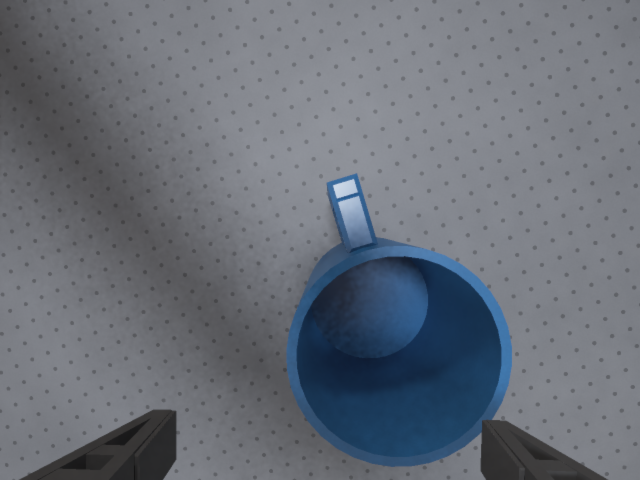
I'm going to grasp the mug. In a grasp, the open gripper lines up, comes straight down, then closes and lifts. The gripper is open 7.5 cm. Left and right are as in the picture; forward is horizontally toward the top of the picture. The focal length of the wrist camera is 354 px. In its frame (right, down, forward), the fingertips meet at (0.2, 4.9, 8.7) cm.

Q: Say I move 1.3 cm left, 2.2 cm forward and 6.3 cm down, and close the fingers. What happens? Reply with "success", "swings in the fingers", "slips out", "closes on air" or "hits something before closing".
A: success

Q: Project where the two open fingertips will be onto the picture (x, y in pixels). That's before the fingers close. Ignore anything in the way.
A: (209, 296) and (385, 299)

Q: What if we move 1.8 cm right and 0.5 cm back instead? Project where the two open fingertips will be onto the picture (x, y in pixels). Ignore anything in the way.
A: (246, 454) and (553, 465)

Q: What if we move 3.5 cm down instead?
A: (220, 375) and (437, 381)
